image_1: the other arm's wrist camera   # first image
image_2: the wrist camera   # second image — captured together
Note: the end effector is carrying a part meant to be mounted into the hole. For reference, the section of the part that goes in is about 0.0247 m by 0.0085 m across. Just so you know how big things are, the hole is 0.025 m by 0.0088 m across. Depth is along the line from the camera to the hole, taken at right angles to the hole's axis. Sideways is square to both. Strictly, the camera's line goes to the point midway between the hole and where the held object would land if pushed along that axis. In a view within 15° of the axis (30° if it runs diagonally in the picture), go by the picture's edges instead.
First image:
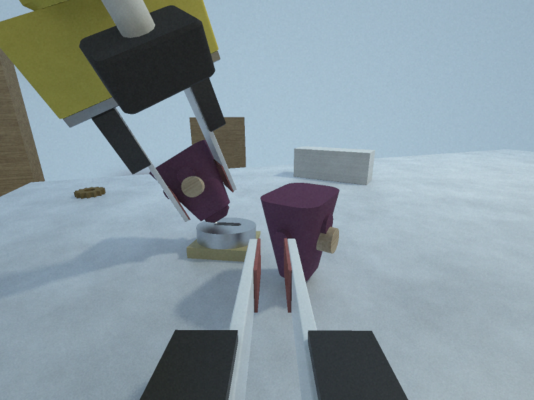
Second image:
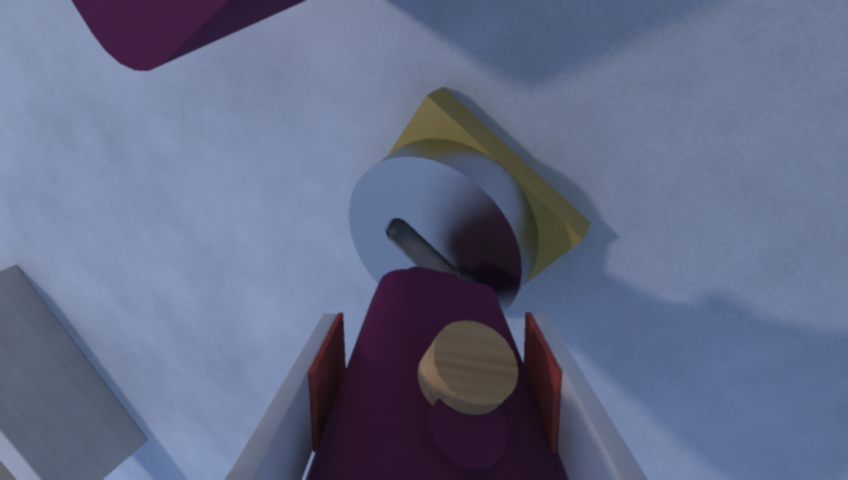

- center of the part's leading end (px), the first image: (220, 218)
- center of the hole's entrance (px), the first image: (227, 224)
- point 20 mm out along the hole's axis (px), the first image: (227, 202)
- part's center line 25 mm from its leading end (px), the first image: (205, 195)
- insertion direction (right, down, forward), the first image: [-0.01, 0.98, 0.19]
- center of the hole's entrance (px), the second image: (422, 254)
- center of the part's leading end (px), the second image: (432, 275)
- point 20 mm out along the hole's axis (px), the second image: (382, 296)
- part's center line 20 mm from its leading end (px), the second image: (432, 342)
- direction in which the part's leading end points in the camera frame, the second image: [0.01, -0.75, 0.66]
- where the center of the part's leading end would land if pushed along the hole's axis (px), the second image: (441, 264)
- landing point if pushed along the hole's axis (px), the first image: (220, 224)
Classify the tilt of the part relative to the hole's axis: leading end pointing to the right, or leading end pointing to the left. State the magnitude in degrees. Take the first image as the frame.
31° right
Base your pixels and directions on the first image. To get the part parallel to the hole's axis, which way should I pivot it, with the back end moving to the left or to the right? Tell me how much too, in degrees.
31° right
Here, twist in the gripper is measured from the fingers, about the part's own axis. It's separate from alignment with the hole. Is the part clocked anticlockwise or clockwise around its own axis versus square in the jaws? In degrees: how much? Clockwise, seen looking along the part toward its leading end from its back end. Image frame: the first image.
19° clockwise
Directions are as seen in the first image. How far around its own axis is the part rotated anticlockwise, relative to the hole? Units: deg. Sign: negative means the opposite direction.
+11
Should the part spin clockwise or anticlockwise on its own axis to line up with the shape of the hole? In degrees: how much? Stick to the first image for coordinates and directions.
11° clockwise
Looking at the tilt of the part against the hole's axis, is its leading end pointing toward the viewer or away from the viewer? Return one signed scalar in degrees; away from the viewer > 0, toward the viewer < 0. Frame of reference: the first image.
-7
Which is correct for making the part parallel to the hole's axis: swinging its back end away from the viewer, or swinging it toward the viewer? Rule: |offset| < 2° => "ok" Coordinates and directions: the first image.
toward
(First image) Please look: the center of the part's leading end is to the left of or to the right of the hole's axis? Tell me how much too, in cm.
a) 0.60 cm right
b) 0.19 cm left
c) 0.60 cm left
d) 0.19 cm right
c
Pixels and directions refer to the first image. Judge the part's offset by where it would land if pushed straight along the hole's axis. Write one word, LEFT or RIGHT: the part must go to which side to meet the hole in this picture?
RIGHT
